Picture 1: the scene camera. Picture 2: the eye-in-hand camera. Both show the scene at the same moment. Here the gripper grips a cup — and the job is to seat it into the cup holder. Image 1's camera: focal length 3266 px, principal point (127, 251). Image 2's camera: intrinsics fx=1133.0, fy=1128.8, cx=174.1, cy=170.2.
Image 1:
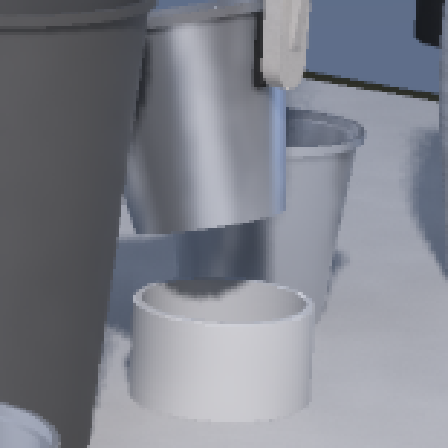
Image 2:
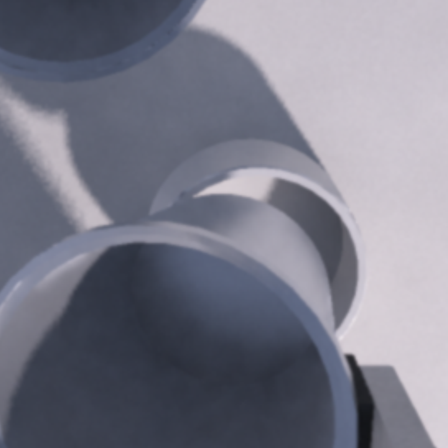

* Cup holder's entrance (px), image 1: (224, 300)
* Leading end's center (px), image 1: (210, 220)
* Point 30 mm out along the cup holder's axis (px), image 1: (231, 154)
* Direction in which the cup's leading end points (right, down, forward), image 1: [0.15, 0.98, 0.10]
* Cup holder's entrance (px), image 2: (255, 274)
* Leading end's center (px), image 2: (226, 293)
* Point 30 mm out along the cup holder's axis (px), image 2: (271, 346)
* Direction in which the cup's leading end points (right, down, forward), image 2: [0.23, -0.23, 0.94]
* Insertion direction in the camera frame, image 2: [0.00, -0.24, 0.97]
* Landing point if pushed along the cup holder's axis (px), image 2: (222, 261)
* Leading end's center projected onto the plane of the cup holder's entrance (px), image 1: (207, 293)
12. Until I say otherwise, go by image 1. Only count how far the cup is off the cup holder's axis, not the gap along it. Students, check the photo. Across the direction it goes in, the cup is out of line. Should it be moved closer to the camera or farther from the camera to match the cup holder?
Closer
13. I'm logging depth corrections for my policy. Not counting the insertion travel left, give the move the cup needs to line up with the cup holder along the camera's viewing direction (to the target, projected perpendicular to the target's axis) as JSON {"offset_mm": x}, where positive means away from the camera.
{"offset_mm": -5}
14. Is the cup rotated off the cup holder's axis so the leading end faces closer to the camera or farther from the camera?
Closer
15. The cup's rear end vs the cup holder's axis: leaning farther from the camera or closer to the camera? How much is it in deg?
7.5° farther
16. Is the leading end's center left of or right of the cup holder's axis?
Left
